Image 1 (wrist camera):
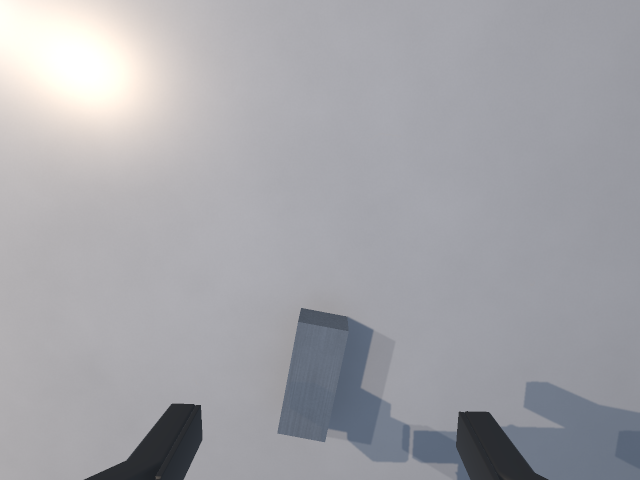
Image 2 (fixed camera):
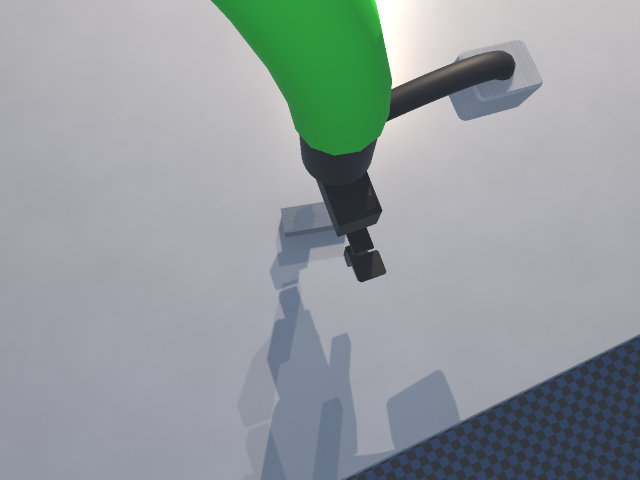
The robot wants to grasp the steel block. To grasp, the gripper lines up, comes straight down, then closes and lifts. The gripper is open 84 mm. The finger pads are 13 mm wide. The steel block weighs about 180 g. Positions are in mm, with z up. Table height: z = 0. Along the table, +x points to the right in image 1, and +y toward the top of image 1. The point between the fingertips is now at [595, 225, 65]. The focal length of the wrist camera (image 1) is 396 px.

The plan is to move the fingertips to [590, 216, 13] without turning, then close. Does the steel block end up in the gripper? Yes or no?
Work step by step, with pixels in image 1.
Open fingertips: [229, 367] and [410, 372]
Their height above the table: 13 mm
Way in: clear.
The fingers overlap it by 5 mm from their tips.
Width at the pads: 24 mm
Once gripped, the pads press on it about 5° from head-on.
Weight: about 180 g
Center of mass: [312, 373], 4 mm horizontally from the middle of where it's gripped
The pads can hold that.
Answer: Yes

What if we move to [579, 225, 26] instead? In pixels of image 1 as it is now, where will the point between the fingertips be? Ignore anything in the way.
[292, 365]

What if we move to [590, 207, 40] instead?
[317, 424]

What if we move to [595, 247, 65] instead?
[330, 363]

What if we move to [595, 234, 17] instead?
[329, 337]

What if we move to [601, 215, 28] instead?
[343, 389]
